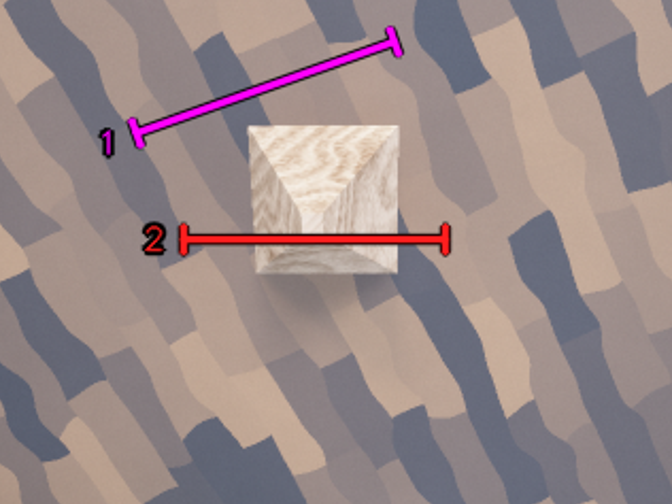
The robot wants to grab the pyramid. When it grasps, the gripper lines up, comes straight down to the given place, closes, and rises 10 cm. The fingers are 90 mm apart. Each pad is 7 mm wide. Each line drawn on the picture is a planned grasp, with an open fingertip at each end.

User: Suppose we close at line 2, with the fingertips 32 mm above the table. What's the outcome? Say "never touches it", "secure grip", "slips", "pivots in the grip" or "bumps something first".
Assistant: secure grip
